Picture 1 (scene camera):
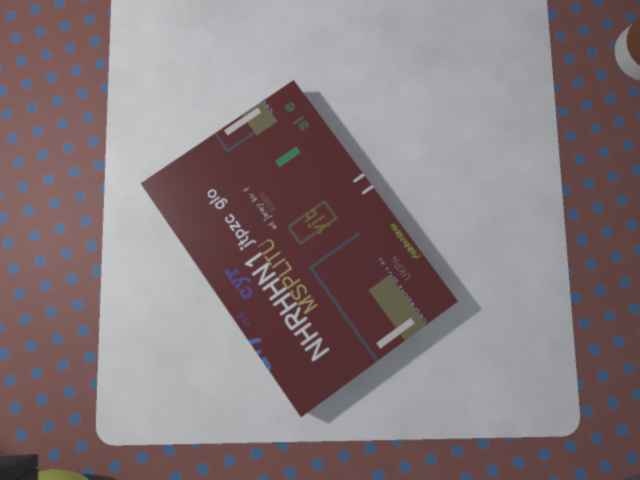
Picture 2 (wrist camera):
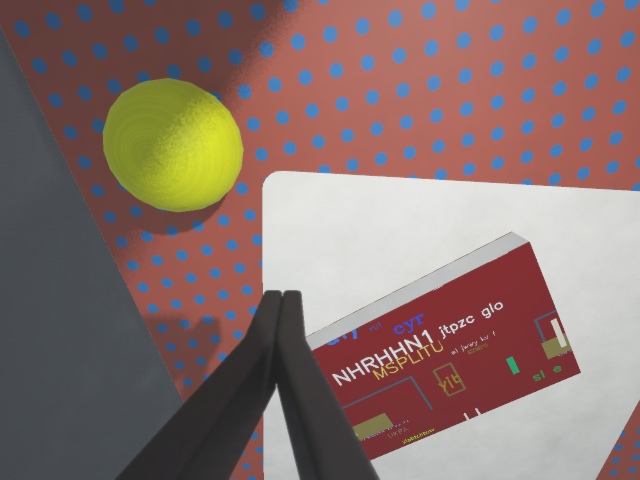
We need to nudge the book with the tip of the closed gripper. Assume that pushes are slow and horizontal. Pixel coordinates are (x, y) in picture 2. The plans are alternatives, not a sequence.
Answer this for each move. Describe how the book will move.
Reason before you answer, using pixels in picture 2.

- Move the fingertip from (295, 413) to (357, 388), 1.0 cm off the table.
Center of mass: (431, 359)
The line of the push goes through the center of mass.
That leaves almost no lever to turn it.
Answer: It slides along with almost no turn.

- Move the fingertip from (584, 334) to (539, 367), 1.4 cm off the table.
Center of mass: (431, 359)
Looking along the push, its line passes 7.5 cm left of the center of mass.
Pushing on the left turns it clockwise.
Answer: It slides, and turns clockwise by about 10° (seen from above).

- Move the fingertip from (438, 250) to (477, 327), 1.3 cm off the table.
Center of mass: (431, 359)
Looking along the push, its line passes 4.6 cm left of the center of mass.
Pushing on the left turns it clockwise.
Answer: It slides, and turns clockwise by about 25° (seen from above).

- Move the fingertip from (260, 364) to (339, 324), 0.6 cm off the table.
Center of mass: (431, 359)
Looking along the push, its line passes 6.8 cm left of the center of mass.
Pushing on the left turns it clockwise.
Answer: It slides, and turns clockwise by about 15° (seen from above).

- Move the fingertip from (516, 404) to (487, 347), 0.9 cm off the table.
Center of mass: (431, 359)
Looking along the push, its line passes 4.6 cm right of the center of mass.
Pushing on the right turns it counterclockwise.
Answer: It slides, and turns counterclockwise by about 20° (seen from above).
